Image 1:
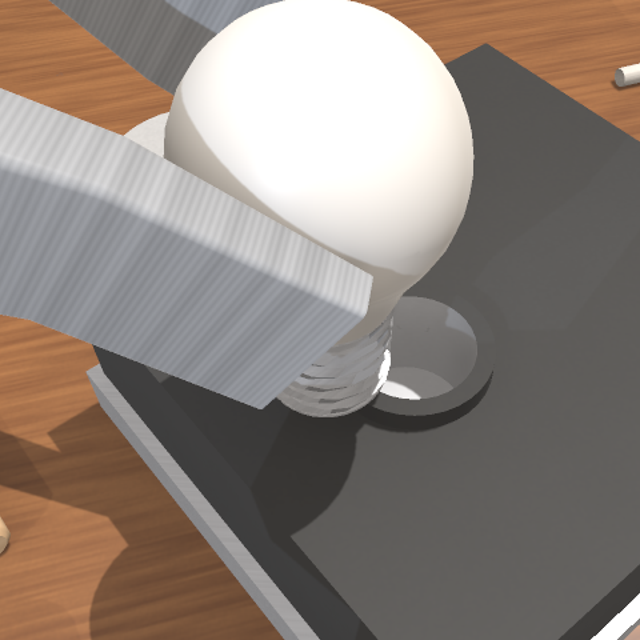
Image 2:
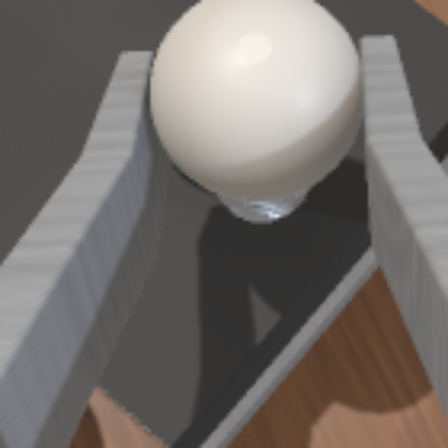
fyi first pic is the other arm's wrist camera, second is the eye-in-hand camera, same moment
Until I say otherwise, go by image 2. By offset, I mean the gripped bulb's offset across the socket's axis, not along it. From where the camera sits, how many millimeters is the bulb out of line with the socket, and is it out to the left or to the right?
3.6 mm, to the right
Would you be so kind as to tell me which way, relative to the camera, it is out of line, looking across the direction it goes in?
Toward the camera
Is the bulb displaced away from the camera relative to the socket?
No
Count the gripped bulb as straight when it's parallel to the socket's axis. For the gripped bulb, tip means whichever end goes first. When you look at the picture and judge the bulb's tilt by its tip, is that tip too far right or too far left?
The tip is too far left.
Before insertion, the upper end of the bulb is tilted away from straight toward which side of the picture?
Right
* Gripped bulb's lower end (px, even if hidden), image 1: [326, 365]
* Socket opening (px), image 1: [412, 345]
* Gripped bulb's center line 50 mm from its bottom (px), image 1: [315, 34]
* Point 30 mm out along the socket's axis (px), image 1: [426, 176]
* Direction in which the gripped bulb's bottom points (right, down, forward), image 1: [-0.02, 0.53, 0.85]
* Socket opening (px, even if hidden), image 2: [223, 121]
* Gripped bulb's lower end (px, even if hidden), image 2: [262, 175]
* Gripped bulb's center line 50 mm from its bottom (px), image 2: [254, 48]
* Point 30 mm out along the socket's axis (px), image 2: [201, 52]
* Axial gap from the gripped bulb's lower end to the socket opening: 2.3 mm
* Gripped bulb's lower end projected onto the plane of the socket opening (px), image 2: [263, 179]
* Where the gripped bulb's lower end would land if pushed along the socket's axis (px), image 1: [326, 375]
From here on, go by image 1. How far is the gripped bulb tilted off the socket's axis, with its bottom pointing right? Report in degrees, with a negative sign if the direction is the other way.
-0.9
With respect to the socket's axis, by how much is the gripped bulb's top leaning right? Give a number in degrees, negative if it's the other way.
0.9
